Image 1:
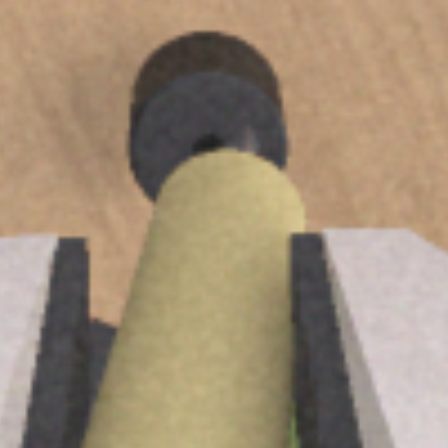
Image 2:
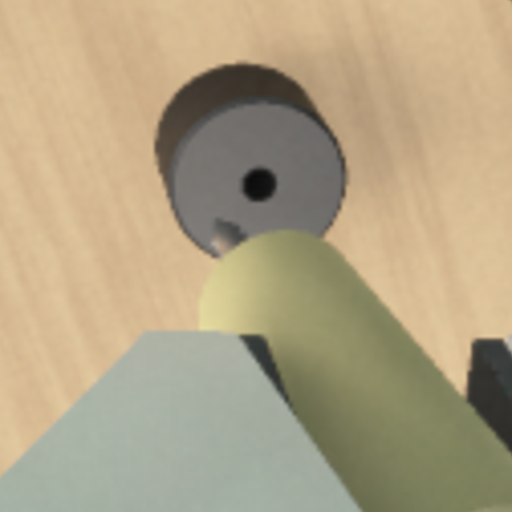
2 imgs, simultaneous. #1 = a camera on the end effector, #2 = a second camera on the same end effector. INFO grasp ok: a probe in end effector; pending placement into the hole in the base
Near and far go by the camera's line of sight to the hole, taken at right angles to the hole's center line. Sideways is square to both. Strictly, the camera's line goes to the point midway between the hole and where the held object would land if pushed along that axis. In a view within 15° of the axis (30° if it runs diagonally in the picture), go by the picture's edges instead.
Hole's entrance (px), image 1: (208, 150)
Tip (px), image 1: (247, 127)
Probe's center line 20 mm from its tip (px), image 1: (224, 251)
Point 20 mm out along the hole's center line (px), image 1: (214, 278)
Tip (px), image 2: (216, 220)
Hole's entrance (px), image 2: (259, 184)
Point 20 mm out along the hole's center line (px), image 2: (308, 289)
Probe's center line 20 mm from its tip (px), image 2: (297, 333)
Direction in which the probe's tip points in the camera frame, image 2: [-0.15, -0.42, 0.89]
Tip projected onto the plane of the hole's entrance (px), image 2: (213, 215)
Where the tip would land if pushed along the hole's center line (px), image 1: (246, 121)
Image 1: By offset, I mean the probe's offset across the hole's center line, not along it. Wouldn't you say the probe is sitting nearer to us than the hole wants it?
Yes
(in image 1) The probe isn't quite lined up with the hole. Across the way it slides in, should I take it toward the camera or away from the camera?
away
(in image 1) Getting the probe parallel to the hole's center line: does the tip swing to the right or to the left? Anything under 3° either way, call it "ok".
Left
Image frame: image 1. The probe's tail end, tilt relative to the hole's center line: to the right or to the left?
Left
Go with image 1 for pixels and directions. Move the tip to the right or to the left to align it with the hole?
Left
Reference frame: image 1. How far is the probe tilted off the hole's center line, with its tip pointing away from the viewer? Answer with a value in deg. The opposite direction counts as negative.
1
